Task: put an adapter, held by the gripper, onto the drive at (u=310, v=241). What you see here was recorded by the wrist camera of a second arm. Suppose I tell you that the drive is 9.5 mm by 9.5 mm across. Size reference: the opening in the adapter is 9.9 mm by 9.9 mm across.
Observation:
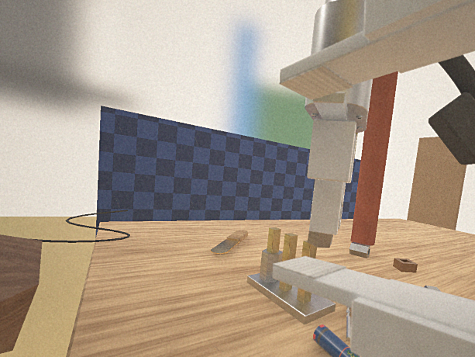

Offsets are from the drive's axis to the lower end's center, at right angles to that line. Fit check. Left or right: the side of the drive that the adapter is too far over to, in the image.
Right
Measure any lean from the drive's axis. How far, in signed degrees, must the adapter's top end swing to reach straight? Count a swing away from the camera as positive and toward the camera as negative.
+8°
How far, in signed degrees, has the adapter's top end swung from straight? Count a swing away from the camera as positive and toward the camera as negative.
-8°
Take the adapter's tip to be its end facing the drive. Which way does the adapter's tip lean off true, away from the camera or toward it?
Away
